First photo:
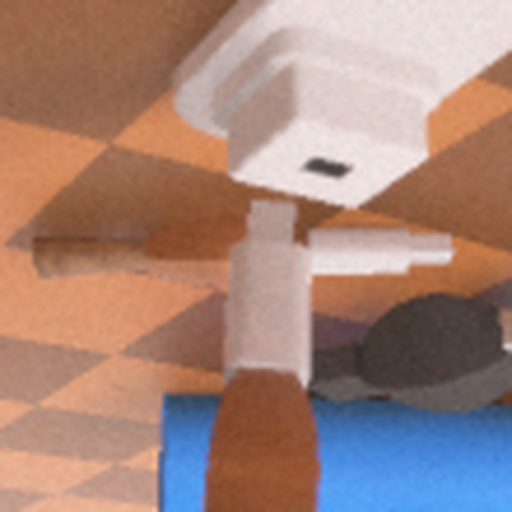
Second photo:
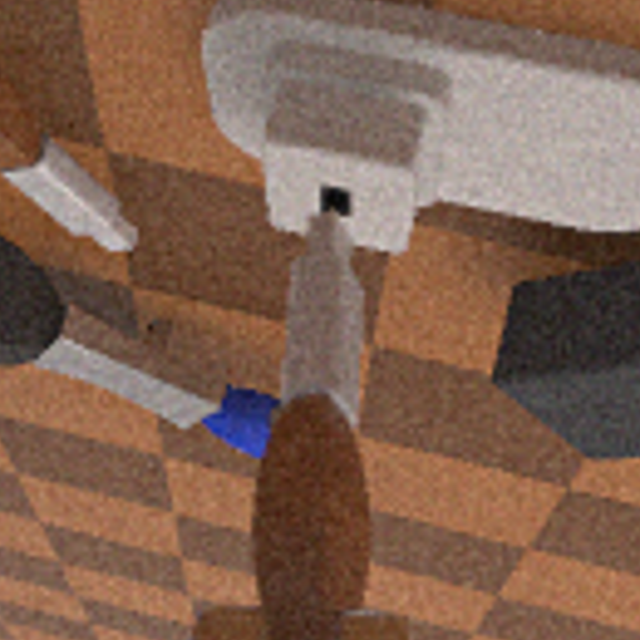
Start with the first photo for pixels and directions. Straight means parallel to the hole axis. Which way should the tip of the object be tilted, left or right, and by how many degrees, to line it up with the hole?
Left, 2 degrees
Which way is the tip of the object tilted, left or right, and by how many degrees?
Right, 2 degrees
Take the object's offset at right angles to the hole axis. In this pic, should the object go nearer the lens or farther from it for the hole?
Farther
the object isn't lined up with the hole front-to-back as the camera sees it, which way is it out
forward, toward the camera
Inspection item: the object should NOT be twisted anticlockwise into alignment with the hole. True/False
True
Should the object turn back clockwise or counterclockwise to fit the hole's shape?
clockwise
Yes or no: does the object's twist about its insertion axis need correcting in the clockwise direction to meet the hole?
Yes
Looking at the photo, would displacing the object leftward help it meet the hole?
No
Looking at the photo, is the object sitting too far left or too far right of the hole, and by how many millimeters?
Too far left, 6 mm
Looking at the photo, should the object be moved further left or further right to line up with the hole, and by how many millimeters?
Further right, 6 mm
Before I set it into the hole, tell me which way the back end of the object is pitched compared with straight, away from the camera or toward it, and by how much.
Toward the camera by 15°
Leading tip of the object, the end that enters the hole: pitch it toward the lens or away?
Toward the lens
